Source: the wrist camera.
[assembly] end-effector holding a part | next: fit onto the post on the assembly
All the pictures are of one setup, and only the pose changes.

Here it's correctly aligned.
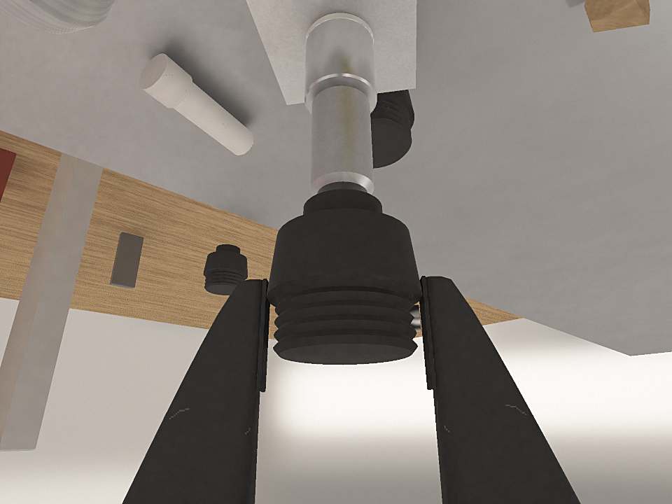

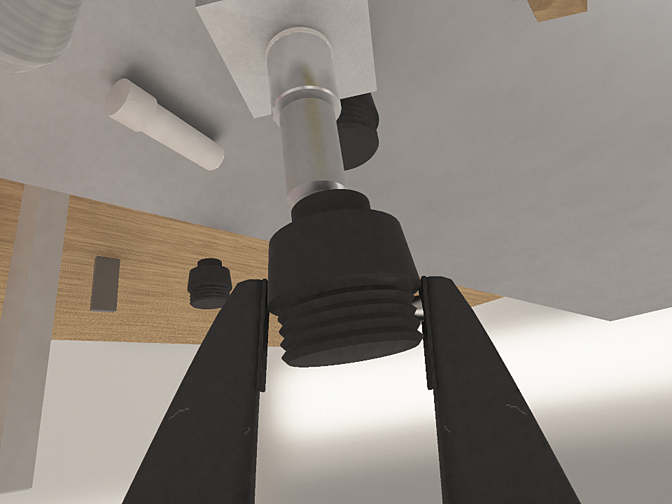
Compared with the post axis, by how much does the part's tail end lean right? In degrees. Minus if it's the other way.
1
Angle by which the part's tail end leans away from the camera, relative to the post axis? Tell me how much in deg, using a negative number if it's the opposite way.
1

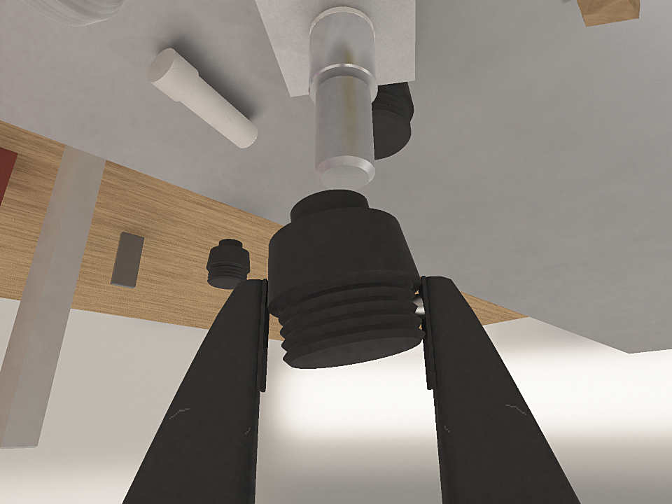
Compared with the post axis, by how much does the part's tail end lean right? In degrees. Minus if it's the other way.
9
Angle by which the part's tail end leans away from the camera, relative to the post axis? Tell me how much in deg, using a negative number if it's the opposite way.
0

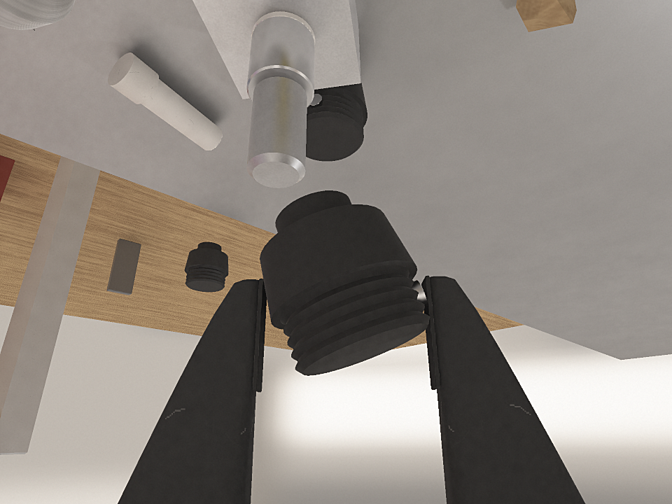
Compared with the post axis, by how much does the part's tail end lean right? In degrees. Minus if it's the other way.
19
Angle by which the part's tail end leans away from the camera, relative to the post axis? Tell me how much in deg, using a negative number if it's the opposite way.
-2

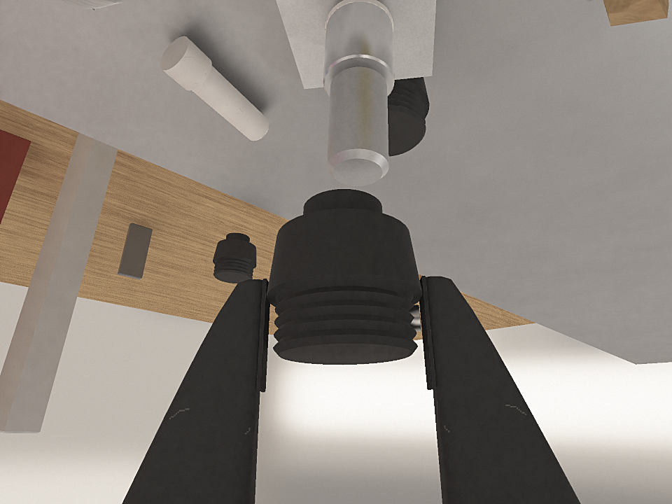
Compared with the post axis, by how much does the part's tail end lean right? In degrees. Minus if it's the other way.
2
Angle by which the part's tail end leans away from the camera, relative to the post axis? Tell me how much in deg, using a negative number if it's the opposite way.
0

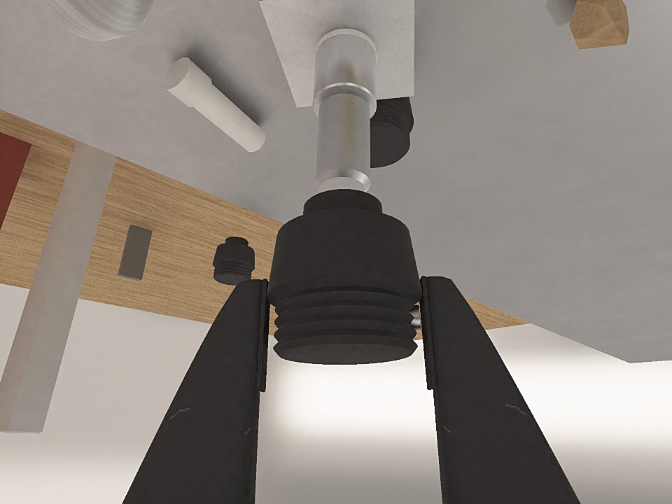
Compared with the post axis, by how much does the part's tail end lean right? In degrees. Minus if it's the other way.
2
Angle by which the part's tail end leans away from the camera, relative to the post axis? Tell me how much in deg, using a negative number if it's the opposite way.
0

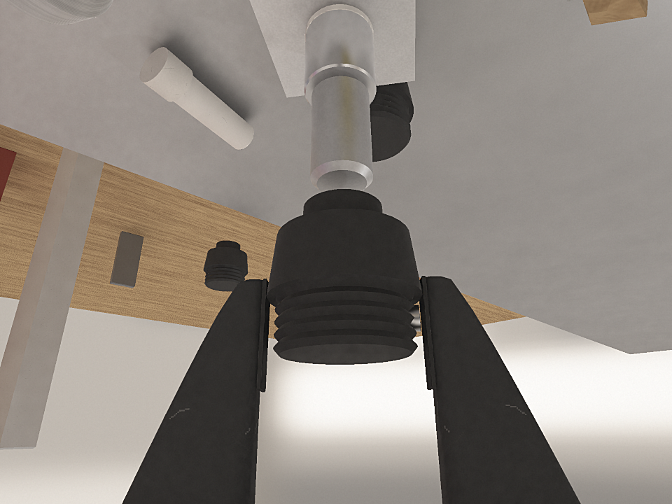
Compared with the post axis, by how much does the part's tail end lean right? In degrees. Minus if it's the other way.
0
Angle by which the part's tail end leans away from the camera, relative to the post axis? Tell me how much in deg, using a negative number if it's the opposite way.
0

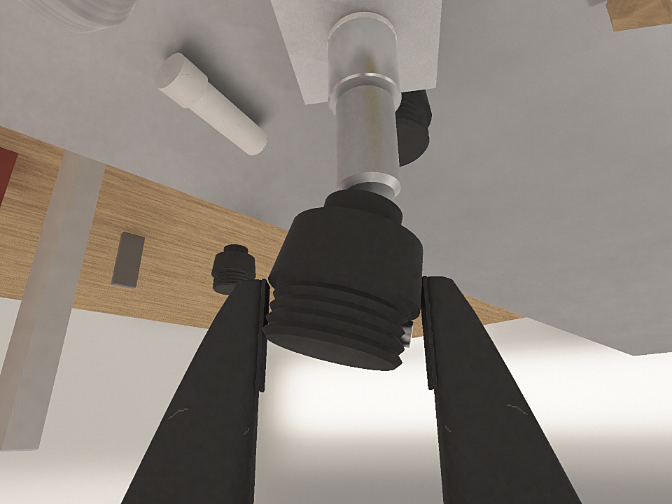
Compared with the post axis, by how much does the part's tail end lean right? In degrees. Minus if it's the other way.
-14
